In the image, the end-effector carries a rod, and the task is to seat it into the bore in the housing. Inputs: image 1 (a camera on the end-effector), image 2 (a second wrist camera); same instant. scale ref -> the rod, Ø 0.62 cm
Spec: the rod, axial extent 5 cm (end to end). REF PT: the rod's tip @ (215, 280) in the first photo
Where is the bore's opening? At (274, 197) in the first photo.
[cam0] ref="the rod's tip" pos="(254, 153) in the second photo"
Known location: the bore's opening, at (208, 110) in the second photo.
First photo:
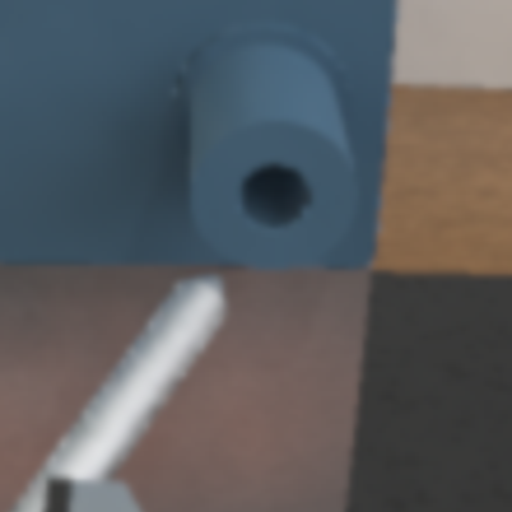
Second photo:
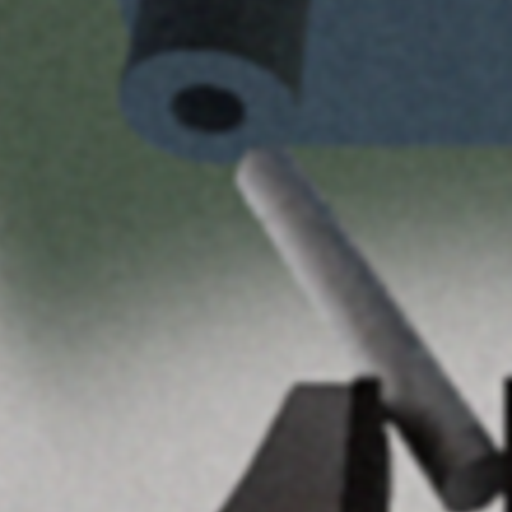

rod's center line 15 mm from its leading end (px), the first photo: (149, 372)
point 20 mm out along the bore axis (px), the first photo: (284, 284)
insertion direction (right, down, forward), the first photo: [0.03, -0.60, 0.80]
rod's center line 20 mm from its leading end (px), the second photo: (329, 265)
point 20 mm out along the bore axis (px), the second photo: (184, 265)
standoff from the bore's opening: 10.0 mm
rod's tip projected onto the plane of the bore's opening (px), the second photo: (264, 77)
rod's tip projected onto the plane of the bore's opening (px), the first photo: (214, 237)

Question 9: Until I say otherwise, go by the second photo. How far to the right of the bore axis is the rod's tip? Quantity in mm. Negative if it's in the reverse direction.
+5.3

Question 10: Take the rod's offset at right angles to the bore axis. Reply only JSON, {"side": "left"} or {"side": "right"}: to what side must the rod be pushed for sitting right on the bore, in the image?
{"side": "left"}

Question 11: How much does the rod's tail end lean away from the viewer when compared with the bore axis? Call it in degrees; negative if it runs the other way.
-23

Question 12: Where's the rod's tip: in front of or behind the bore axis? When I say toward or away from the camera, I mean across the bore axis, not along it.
in front

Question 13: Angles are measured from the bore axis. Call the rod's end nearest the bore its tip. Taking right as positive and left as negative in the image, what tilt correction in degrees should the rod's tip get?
23°

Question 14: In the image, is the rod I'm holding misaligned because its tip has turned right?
No
